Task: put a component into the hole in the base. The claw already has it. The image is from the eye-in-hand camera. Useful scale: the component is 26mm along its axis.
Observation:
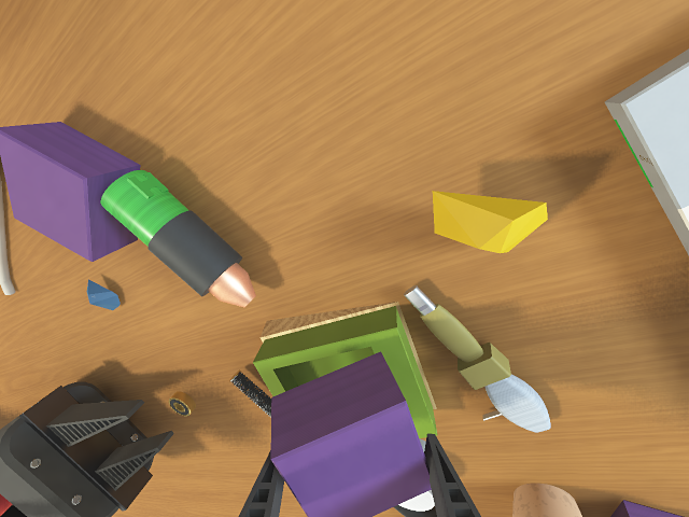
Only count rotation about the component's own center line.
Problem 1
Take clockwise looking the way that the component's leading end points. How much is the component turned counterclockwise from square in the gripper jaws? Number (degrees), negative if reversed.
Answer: 18.8
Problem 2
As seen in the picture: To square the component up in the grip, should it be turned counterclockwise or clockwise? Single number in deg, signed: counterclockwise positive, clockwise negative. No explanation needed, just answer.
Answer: -18.8
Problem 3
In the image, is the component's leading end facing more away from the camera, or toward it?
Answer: Away
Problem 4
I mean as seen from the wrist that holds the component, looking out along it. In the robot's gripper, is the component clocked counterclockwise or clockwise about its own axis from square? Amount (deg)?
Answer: Counterclockwise, 18.8 degrees
